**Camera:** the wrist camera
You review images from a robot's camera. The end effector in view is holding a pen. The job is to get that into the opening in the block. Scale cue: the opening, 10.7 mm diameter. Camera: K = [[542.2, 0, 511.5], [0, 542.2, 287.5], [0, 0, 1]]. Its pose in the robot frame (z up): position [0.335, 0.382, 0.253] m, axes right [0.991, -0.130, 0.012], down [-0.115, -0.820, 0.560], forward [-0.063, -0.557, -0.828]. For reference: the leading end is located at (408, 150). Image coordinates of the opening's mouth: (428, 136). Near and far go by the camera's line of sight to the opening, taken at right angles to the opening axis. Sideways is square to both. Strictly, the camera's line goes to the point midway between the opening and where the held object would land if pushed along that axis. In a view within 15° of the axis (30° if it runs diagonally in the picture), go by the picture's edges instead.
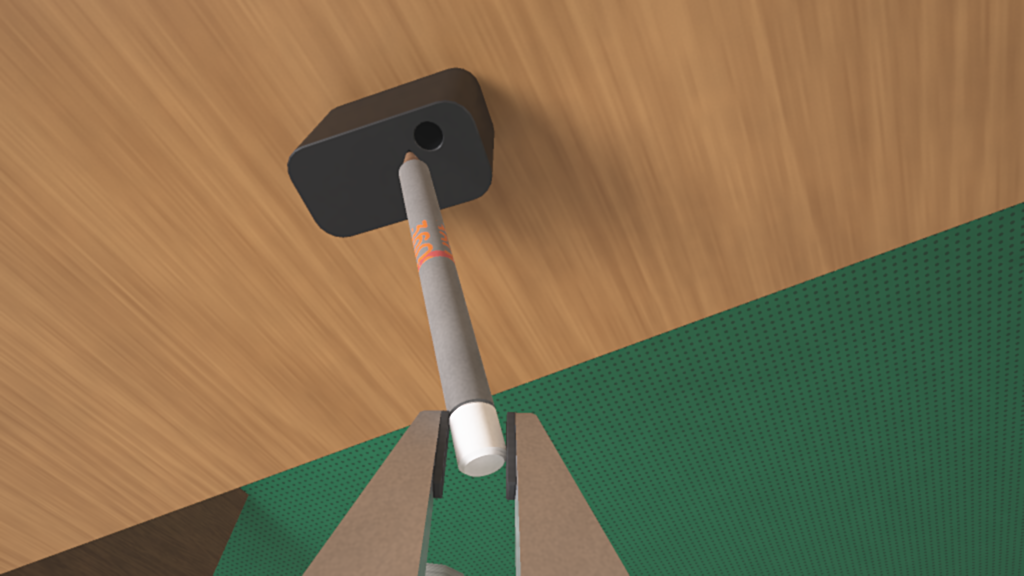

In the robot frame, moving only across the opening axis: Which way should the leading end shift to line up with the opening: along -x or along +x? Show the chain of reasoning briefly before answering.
Move right ≈ 4.6 mm, along [0.84, -0.54, 0.00]
Move farther from the camera ≈ -3.1 mm, along [-0.54, -0.84, 0.00]
x: 4.6 × 0.84 + -3.1 × -0.54 = 5.5 mm
Answer: +x
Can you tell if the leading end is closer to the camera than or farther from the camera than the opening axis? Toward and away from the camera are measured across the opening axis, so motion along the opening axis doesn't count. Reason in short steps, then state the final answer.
Leading end at (408, 150), opening at (428, 136)
Gap along the axis ≈ 13.0 mm
Pushed straight in, it lands at (413, 138)
Its miss has a component of 7.9 px farther from the camera
Scale that way ≈ 2.56 px/mm
Offset = 7.9 / 2.56 = 3.1 mm
Answer: farther
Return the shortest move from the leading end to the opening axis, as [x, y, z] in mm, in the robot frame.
[5.6, 0.1, 0.0]
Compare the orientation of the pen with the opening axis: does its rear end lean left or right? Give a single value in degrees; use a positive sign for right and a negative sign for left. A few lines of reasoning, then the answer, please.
Leading end at (408, 150)
50 mm back along its center line: (429, 237)
If it were straight, that would be at (382, 214)
The difference has a component of 52.4 px right
At about 3.61 px/mm, that's 52.4 / 3.61 = 14.5 mm
Its rear end leans asin(14.5 / 50) = 17° that way, so its leading end points left
Answer: 17
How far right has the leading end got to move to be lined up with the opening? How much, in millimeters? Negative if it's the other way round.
4.6
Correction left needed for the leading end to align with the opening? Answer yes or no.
no
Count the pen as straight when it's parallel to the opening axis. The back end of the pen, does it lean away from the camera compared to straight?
Yes
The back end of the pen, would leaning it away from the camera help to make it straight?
No
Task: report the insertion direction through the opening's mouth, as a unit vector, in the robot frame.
[0.00, 0.00, -1.00]
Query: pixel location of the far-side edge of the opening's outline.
(423, 149)
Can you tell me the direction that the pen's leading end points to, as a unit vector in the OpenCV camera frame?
[-0.25, -0.68, 0.69]
